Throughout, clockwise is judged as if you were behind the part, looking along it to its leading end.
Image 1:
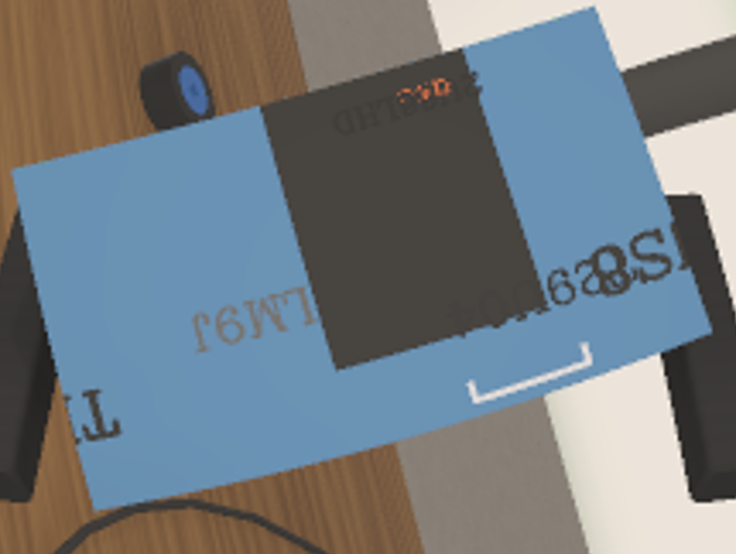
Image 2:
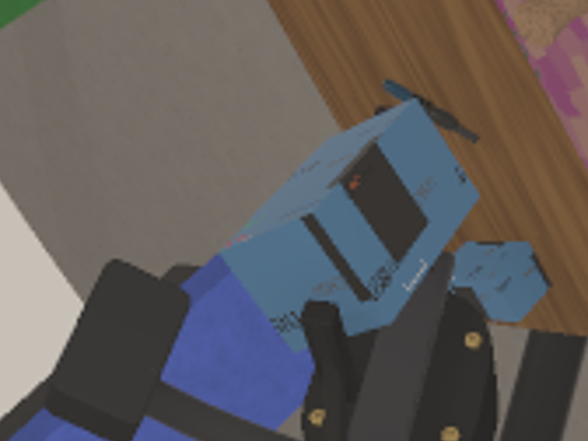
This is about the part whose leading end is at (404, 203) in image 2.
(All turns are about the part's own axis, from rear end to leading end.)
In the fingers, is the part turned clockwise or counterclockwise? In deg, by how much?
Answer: 16° counterclockwise

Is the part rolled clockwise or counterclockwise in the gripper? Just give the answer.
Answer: Counterclockwise

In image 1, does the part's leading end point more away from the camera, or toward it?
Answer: Away
